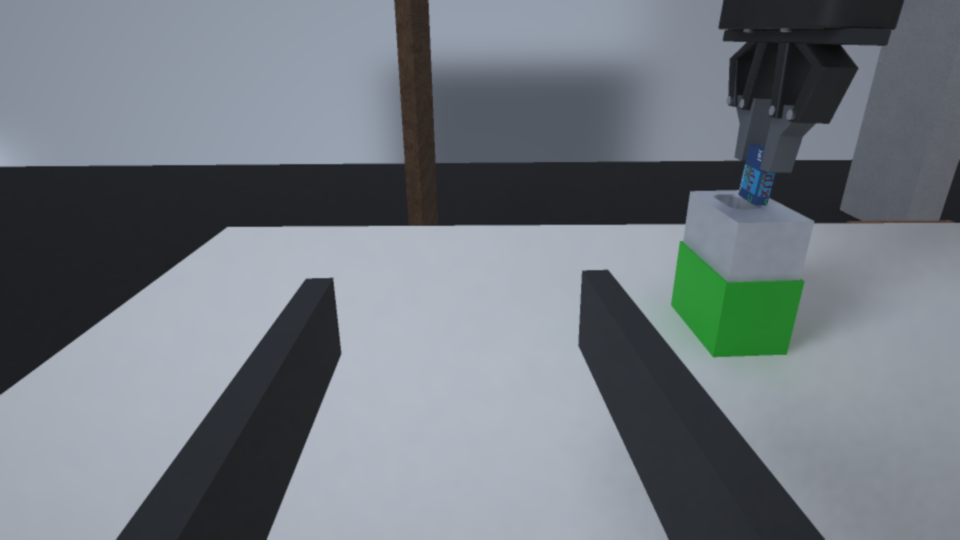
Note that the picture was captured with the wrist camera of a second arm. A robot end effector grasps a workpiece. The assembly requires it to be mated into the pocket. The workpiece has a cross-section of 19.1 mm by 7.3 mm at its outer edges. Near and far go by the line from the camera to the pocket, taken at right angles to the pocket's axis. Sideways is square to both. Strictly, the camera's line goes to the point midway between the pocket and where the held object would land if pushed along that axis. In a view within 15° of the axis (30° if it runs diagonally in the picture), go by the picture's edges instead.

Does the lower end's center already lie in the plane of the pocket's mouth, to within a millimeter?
yes
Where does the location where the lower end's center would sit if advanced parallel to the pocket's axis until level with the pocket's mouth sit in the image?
(752, 200)
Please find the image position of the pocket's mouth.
(736, 201)
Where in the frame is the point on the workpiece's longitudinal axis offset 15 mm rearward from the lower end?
(759, 172)
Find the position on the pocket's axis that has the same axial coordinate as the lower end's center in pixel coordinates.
(736, 200)
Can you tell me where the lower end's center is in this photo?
(752, 200)
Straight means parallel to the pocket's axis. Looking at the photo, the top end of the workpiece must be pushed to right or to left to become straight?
left
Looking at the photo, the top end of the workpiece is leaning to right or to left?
right
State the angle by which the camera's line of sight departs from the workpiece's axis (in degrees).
75.2 degrees
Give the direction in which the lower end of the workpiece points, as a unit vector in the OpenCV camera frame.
[-0.03, 0.91, 0.42]
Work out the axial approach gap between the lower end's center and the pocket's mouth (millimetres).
0.5 mm
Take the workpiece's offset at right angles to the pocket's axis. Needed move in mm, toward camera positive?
4.4 mm
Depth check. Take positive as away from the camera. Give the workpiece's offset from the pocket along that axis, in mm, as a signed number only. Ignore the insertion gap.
+4.4
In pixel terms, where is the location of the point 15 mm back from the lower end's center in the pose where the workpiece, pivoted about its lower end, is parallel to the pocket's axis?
(757, 172)
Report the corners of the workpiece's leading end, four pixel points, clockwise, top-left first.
(737, 194), (750, 194), (768, 205), (754, 205)
